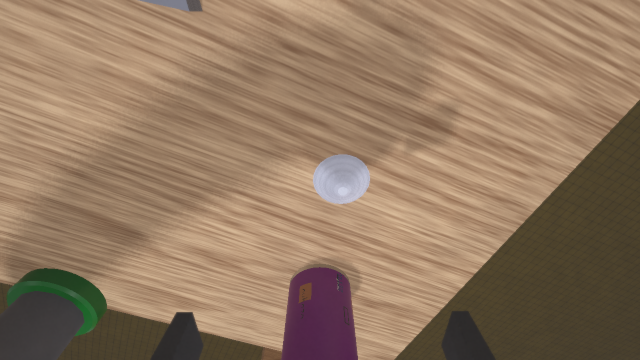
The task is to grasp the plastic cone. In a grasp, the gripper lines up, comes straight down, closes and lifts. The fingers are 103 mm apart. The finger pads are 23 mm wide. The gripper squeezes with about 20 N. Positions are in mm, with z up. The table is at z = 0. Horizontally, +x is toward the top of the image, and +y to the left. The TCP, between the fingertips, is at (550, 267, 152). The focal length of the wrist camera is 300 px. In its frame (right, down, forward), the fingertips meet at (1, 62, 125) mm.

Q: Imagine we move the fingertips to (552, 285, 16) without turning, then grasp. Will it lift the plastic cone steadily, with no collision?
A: No.

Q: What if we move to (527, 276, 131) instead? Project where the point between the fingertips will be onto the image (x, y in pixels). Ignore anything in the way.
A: (303, 318)

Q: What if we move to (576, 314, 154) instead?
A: (193, 290)

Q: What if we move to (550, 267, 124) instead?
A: (321, 277)

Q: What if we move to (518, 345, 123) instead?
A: (179, 316)
